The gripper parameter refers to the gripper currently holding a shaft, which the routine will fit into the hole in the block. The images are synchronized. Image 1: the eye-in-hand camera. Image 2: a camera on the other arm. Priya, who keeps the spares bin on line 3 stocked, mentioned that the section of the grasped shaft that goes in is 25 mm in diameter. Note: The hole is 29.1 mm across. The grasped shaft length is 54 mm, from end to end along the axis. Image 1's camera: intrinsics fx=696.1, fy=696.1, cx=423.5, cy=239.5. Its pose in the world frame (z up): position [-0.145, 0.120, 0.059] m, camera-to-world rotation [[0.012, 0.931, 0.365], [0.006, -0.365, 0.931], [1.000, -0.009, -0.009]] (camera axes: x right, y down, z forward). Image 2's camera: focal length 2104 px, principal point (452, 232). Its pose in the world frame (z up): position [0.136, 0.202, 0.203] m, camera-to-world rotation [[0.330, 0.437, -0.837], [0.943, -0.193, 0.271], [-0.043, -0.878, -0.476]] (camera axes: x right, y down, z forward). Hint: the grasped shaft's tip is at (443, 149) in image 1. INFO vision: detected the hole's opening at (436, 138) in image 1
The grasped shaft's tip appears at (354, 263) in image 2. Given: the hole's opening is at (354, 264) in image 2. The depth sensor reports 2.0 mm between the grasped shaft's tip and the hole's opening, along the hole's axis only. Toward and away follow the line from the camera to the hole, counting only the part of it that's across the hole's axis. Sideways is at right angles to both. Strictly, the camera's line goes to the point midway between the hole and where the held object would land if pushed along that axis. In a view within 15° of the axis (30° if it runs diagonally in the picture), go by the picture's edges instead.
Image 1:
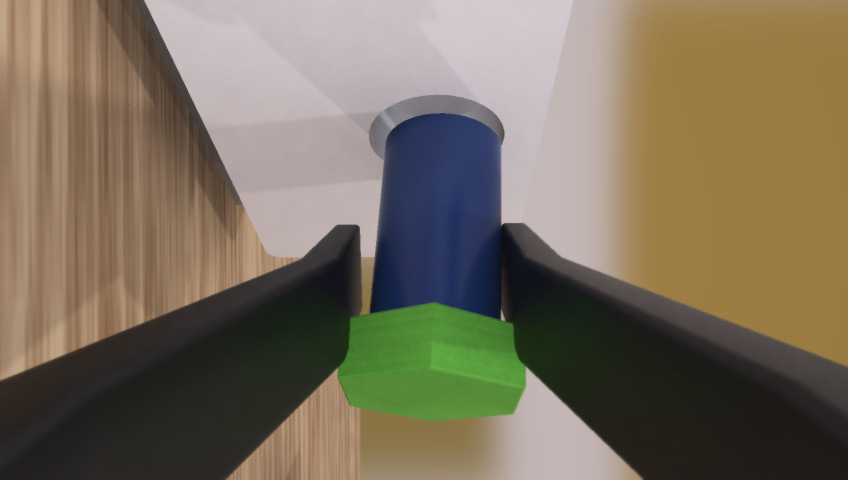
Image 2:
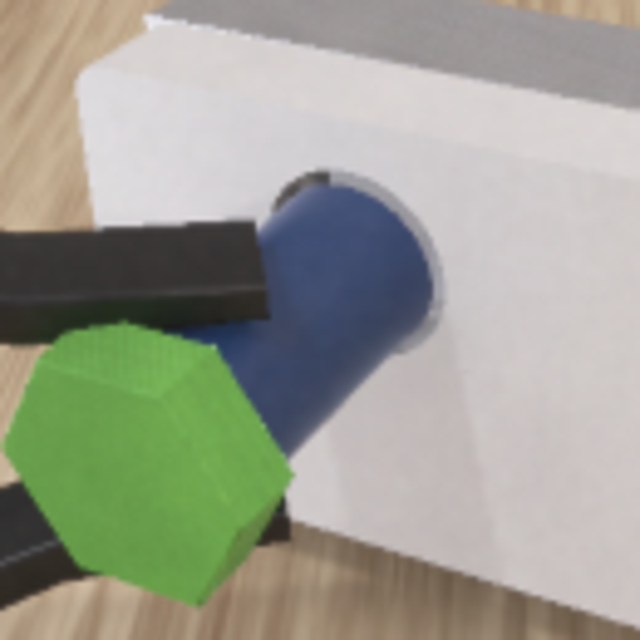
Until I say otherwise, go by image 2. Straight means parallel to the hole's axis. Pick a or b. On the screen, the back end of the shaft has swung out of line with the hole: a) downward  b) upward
a
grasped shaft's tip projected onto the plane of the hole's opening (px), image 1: (443, 141)
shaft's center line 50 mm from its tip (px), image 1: (432, 376)
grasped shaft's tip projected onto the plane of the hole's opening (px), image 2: (361, 257)
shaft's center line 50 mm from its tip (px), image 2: (137, 467)

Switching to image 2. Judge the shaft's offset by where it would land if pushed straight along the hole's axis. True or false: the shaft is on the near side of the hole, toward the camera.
True
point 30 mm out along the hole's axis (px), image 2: (232, 368)

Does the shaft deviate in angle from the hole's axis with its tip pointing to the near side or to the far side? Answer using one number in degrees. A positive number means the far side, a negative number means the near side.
-2

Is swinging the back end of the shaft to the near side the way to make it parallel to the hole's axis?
yes
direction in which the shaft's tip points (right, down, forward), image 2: [0.49, -0.48, 0.73]
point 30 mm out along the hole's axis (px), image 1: (438, 264)
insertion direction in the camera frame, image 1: [0.00, -0.89, 0.46]

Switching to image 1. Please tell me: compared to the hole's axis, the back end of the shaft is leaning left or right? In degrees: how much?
left, 3°

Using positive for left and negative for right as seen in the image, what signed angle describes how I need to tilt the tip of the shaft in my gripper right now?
3°
